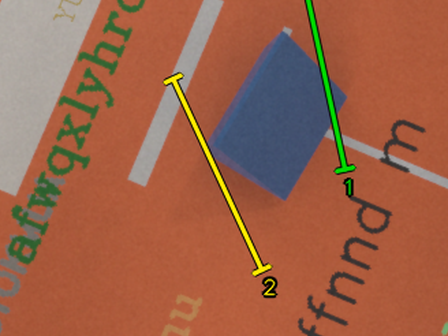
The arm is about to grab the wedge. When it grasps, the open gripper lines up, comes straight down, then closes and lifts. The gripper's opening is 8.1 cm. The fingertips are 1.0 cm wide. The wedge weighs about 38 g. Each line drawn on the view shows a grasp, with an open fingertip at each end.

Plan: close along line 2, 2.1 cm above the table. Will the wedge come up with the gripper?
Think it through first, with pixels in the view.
Open fingertips: [173, 78] and [261, 269]
Way in: clear.
The fingers overlap it by 1.7 cm from their tips.
They meet a corner or a slope.
That's too steep for friction to hold.
Answer: No
